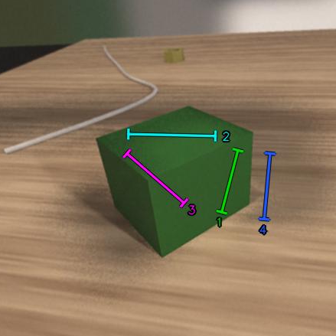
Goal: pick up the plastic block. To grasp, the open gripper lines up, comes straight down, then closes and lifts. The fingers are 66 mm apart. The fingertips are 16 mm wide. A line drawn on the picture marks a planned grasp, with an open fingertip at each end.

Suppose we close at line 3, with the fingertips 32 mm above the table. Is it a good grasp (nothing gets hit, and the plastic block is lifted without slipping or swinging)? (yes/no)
yes
